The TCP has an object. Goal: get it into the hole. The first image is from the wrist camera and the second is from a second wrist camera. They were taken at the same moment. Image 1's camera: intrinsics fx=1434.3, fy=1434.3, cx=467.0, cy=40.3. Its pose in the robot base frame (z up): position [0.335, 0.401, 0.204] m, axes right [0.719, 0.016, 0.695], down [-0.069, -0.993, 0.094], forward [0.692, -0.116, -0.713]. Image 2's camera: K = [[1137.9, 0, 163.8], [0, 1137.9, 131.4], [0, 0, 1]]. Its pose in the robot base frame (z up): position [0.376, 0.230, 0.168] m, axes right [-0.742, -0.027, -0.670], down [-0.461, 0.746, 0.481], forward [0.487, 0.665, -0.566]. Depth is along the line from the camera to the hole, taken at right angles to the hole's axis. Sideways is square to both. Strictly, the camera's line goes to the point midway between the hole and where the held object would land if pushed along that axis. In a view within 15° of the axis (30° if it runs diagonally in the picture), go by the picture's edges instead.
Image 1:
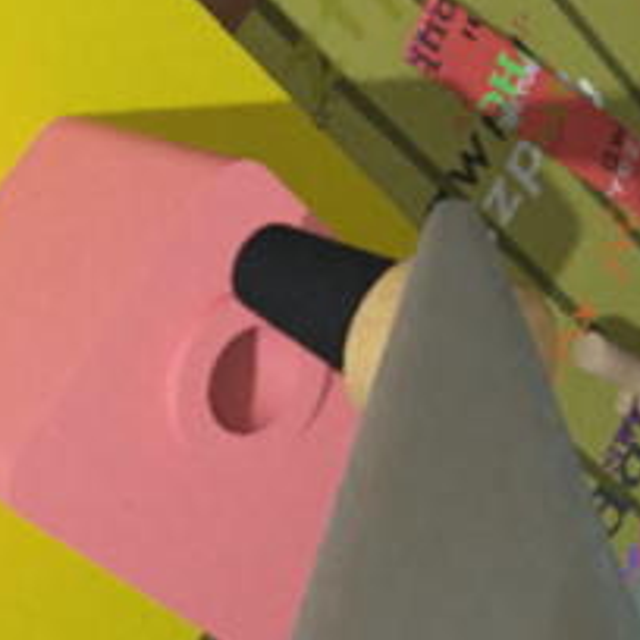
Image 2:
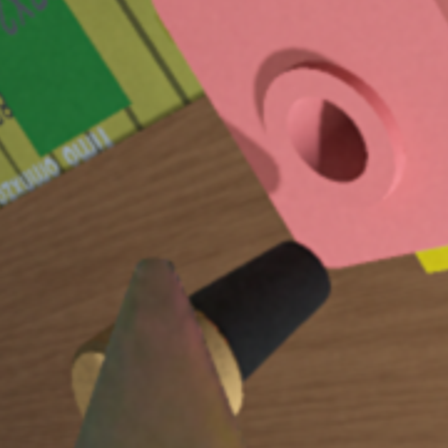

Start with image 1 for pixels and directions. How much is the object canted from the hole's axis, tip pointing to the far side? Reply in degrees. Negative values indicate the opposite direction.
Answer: -4

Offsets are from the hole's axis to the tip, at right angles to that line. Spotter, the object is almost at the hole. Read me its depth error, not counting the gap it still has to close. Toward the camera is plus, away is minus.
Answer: +12 mm

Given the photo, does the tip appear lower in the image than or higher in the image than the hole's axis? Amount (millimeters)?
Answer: 13 mm higher

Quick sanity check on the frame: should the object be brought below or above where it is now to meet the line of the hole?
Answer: Below

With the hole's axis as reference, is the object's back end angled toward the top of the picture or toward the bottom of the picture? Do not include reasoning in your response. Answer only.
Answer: Down
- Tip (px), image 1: (268, 266)
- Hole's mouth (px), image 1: (254, 379)
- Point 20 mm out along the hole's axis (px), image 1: (357, 425)
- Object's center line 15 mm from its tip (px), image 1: (352, 308)
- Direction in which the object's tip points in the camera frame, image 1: [-0.71, -0.20, 0.68]
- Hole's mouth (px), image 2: (326, 140)
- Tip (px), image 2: (300, 273)
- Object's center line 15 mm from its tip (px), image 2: (234, 324)
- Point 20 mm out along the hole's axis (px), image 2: (237, 214)
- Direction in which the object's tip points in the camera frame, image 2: [0.68, -0.38, 0.62]
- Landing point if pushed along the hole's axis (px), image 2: (337, 240)
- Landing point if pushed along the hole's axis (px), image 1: (223, 250)

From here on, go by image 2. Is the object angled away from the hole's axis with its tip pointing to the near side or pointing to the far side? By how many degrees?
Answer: 5° to the far side

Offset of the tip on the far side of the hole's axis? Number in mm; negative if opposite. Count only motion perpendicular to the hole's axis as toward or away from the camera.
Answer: +13

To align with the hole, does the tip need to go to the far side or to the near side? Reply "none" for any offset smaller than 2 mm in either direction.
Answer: Near side
